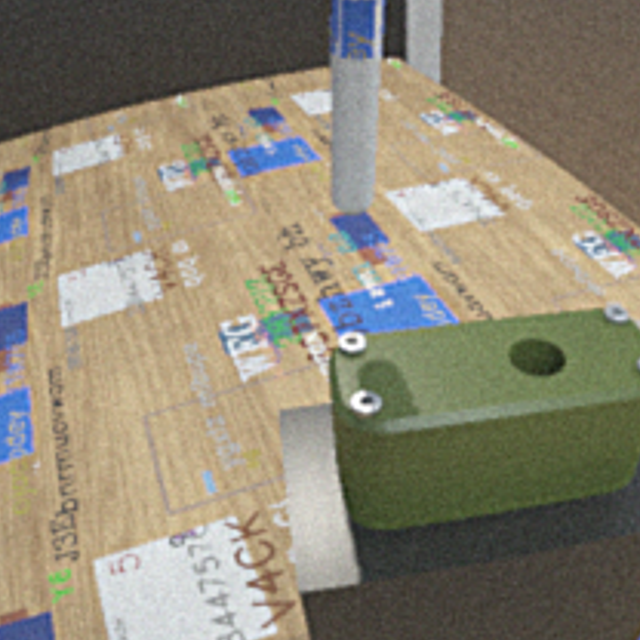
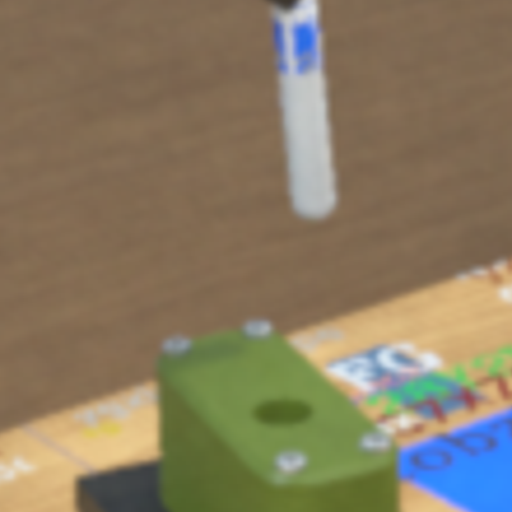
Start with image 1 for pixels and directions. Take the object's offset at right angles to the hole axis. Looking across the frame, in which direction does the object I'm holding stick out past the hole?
To the left.
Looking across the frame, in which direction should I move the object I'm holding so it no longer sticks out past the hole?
To the right.
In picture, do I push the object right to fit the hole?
Yes
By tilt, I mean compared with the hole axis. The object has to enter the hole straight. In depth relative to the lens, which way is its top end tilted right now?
Toward the lens
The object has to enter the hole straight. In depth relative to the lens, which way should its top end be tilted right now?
Away from the lens
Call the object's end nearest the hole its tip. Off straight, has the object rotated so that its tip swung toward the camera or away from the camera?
Away from the camera
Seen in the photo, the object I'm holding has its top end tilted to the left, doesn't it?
No
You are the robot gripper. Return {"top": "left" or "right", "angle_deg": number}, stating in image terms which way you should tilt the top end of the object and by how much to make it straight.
{"top": "left", "angle_deg": 4}
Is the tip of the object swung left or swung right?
It's swung left.
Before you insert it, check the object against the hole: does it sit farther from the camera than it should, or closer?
Farther
